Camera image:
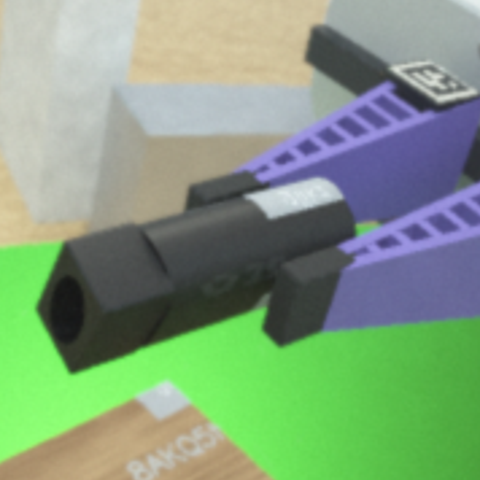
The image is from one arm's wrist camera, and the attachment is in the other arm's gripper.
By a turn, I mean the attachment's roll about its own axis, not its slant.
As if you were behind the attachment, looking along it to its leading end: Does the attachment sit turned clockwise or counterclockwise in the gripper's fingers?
Counterclockwise
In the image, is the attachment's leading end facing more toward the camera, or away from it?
Toward
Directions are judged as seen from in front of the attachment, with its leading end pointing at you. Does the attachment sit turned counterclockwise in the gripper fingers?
No
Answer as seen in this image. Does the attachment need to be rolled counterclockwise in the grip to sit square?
Yes
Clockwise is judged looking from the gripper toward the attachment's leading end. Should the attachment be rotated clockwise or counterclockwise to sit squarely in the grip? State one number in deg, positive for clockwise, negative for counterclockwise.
20
